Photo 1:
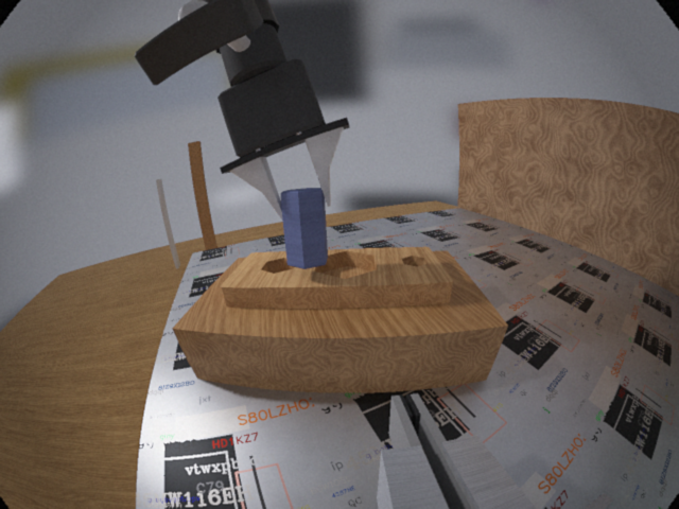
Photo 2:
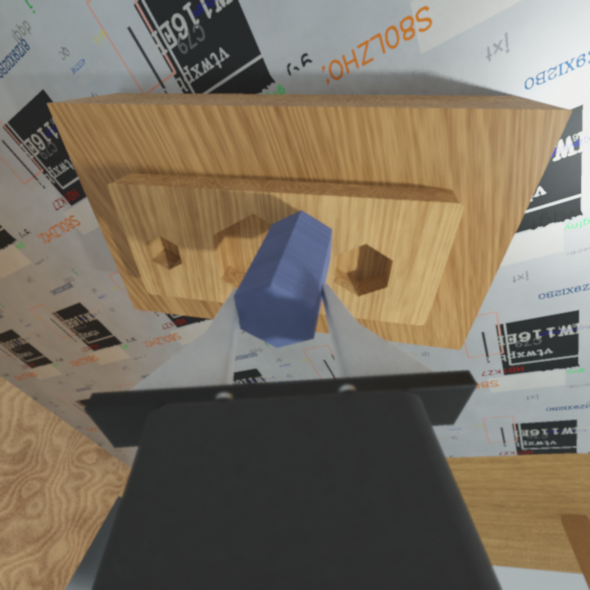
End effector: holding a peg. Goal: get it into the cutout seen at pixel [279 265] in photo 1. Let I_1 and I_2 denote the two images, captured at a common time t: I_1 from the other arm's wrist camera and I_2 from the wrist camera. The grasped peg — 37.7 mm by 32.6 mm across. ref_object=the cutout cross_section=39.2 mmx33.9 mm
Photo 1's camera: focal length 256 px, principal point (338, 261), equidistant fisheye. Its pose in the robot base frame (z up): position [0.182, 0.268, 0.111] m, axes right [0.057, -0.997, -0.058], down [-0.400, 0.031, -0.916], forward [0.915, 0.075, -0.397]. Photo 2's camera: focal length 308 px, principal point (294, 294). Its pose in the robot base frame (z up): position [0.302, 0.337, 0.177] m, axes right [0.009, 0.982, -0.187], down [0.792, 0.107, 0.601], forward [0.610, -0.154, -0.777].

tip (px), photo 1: (308, 261)
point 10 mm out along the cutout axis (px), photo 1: (277, 255)
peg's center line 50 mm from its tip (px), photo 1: (303, 204)
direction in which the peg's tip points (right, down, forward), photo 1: [0.04, 0.94, 0.35]
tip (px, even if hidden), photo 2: (302, 240)
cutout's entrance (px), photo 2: (362, 271)
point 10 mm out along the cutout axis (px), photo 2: (361, 280)
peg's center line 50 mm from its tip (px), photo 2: (281, 299)
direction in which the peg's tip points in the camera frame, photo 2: [0.20, -0.64, 0.74]
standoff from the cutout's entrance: 13.2 mm
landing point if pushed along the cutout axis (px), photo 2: (306, 230)
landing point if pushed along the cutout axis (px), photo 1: (309, 275)
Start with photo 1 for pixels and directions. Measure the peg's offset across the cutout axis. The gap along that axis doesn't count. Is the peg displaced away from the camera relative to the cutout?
No
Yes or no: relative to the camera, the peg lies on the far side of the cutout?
No
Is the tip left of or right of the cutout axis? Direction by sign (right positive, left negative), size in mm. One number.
27.3
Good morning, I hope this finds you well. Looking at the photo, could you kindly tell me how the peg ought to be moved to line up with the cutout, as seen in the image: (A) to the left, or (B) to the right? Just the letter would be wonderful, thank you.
A
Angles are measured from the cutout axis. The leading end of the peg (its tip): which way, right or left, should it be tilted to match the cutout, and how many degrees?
Right, 2°
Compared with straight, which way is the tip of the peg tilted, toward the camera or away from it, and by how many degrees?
Toward the camera, 3°
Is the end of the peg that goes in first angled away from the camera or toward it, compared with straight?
toward
